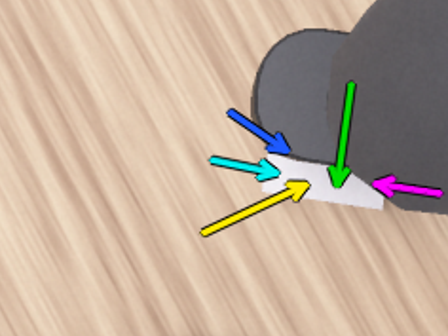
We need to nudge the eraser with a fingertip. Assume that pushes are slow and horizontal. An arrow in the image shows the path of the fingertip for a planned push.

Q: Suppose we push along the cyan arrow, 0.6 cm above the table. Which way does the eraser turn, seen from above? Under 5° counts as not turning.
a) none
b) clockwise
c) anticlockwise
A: a
